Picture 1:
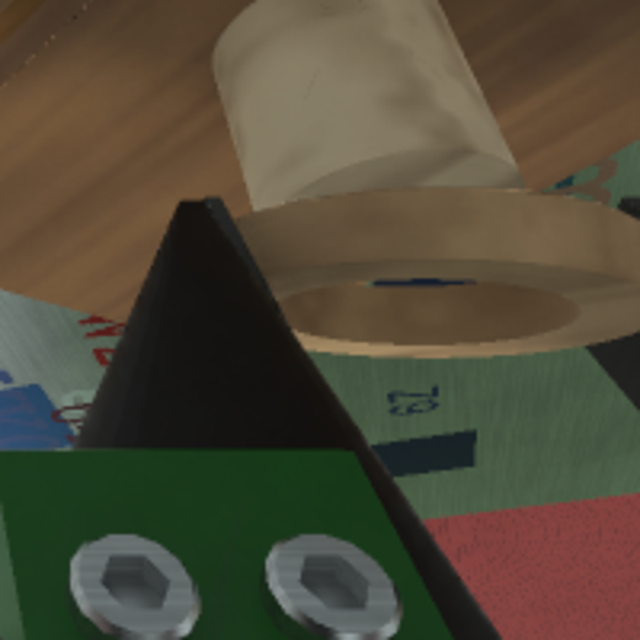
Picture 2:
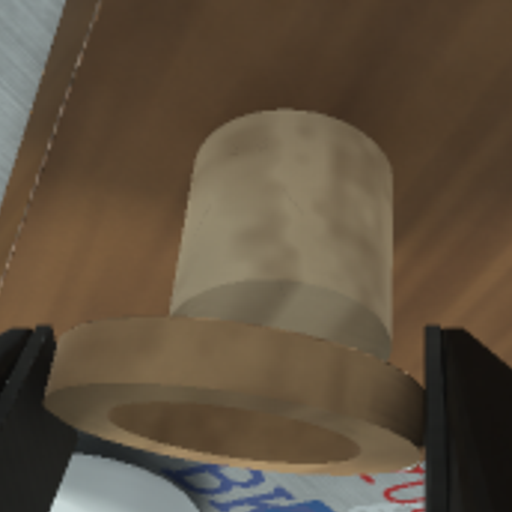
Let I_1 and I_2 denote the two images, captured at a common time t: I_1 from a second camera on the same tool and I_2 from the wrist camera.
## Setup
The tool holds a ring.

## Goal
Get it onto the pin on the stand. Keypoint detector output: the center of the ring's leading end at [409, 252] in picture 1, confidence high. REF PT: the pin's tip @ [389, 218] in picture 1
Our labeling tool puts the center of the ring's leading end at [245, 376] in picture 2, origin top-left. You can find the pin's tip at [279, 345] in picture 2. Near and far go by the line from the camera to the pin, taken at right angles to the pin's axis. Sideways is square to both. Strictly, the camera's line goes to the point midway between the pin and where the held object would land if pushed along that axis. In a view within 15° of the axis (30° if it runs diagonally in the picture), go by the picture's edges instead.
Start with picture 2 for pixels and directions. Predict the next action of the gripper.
Tilt the ring's tail end 4 degrees right and 16 degrees toward the camera, pivoting on its leading end. Shift the ring 0.0028 m right and 0.0039 m away from the camera. Then guide it straight on.
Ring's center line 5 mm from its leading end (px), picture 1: [415, 311]
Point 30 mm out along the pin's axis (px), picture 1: [521, 568]
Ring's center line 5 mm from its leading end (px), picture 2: [236, 432]
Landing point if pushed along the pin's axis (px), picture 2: [252, 319]
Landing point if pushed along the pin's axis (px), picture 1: [386, 191]
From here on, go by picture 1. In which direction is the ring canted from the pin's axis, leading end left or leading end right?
Right
